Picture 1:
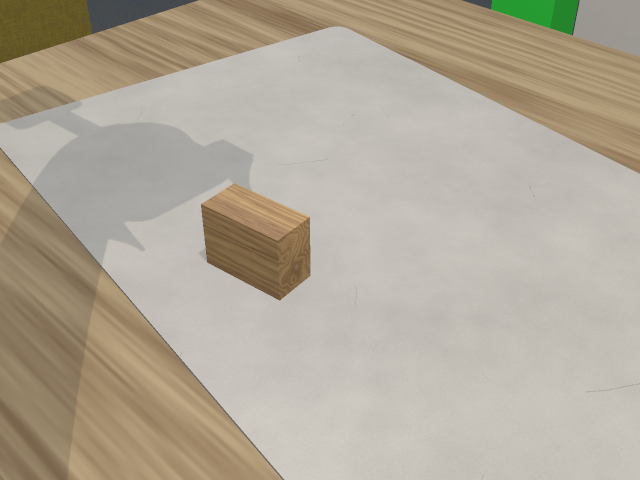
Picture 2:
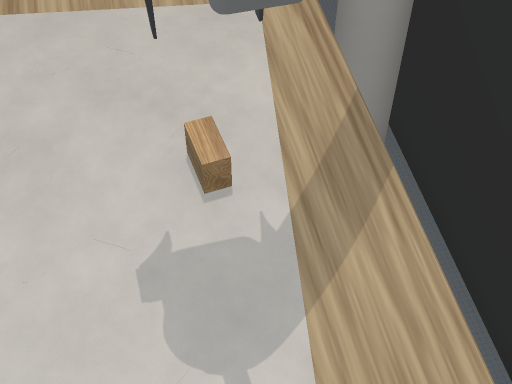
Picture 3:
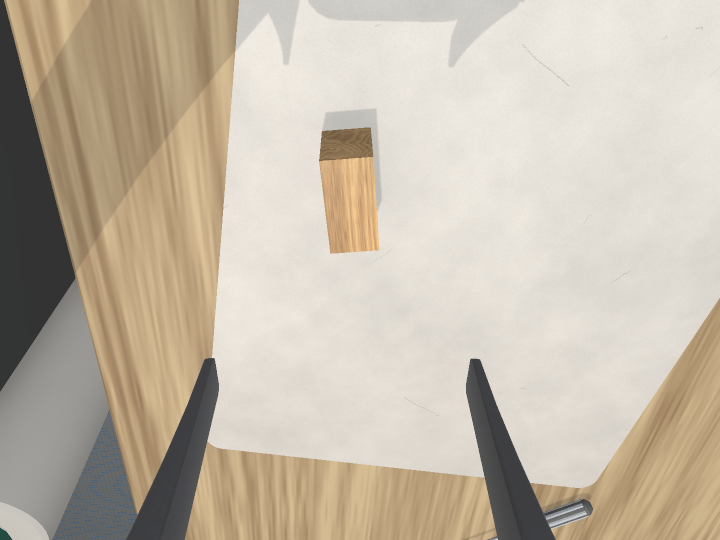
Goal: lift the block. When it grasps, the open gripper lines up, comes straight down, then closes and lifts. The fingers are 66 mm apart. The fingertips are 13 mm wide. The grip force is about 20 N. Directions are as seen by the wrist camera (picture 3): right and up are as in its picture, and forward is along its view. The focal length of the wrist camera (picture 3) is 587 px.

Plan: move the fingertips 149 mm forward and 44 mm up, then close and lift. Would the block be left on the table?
Yes

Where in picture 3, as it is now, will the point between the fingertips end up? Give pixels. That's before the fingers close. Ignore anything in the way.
(351, 237)

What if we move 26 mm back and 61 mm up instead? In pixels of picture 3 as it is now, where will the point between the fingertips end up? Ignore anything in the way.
(339, 116)

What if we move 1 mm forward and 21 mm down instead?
(343, 451)

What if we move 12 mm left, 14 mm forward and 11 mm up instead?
(302, 324)

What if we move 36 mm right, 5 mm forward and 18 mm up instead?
(476, 301)

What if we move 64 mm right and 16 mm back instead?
(611, 384)
